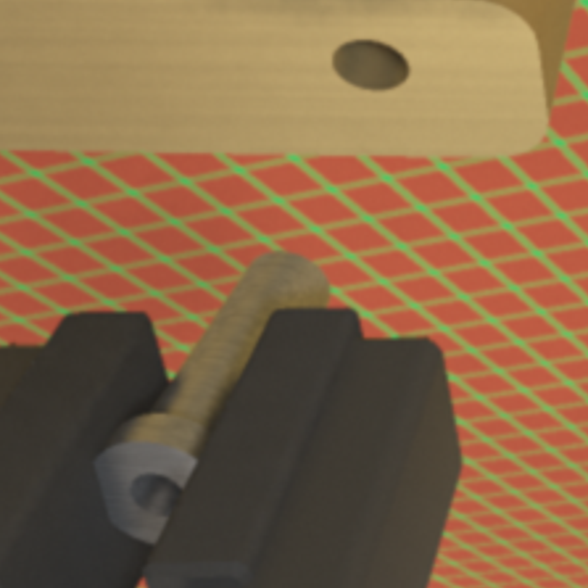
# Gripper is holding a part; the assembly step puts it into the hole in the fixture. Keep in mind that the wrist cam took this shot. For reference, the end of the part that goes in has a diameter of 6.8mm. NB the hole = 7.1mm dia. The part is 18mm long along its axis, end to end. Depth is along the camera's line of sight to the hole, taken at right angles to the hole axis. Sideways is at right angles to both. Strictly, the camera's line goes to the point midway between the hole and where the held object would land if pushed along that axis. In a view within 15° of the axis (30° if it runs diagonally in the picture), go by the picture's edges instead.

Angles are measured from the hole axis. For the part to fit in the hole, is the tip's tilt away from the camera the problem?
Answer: Yes

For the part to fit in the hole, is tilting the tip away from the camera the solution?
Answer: No

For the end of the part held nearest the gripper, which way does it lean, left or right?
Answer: left

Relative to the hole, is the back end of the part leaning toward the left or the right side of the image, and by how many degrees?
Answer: Toward the left side, 10 degrees
